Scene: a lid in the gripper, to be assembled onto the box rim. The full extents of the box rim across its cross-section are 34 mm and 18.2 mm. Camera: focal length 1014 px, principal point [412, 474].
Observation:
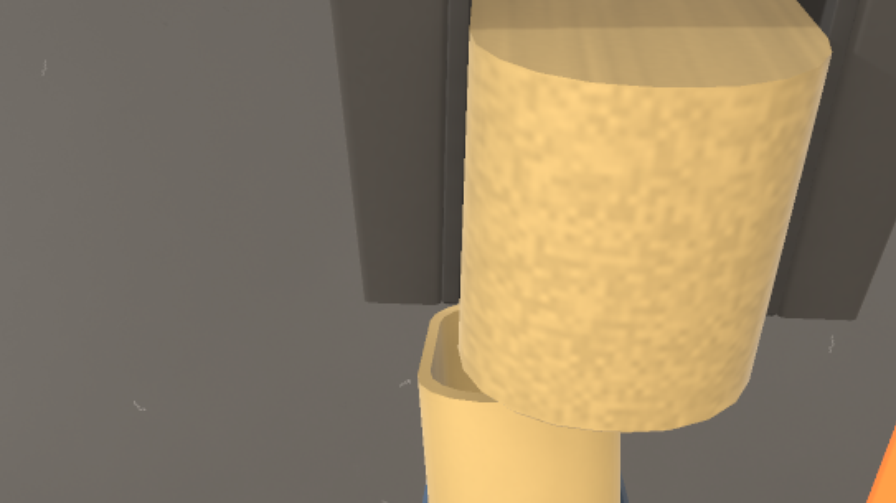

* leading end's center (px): [594, 302]
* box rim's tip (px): [516, 340]
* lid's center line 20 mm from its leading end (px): [624, 70]
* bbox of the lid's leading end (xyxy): [458, 208, 747, 433]
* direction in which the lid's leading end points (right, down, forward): [0.00, 0.78, 0.63]
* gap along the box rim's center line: 5 mm
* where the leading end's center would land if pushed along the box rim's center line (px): [594, 358]
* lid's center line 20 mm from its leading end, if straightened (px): [591, 59]
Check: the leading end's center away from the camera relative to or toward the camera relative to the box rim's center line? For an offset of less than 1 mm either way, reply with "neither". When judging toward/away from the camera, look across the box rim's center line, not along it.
toward
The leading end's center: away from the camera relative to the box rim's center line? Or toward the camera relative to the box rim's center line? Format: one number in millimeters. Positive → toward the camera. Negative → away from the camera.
+7
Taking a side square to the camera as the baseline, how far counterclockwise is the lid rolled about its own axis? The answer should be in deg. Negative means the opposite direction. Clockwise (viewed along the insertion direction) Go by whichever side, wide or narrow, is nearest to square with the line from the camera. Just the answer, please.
+7
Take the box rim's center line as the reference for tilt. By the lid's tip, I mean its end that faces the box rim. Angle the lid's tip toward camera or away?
toward
